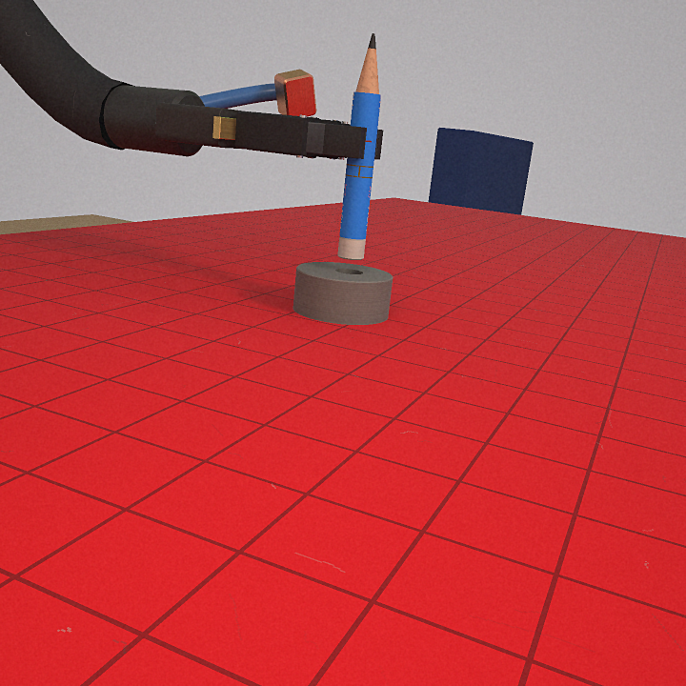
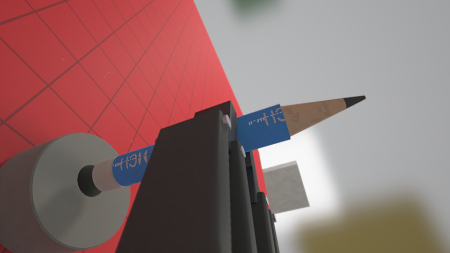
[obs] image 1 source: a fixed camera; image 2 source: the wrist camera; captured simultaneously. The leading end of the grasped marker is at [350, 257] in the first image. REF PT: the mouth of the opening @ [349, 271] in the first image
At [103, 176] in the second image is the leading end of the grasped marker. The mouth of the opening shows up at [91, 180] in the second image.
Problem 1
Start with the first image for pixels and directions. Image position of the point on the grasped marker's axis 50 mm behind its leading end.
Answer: [357, 187]

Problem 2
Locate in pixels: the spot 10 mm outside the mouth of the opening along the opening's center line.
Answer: [350, 257]

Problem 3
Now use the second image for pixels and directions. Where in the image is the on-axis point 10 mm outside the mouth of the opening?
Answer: [104, 176]

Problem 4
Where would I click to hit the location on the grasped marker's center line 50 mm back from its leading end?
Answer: [176, 154]

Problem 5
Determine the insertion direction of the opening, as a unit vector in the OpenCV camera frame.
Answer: [-0.93, 0.30, 0.22]

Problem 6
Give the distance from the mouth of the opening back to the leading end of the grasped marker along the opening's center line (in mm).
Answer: 9.8 mm

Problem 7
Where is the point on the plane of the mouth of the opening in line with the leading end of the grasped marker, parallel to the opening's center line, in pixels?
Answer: [91, 180]

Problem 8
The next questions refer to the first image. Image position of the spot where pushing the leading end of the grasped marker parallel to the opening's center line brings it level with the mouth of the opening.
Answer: [349, 271]
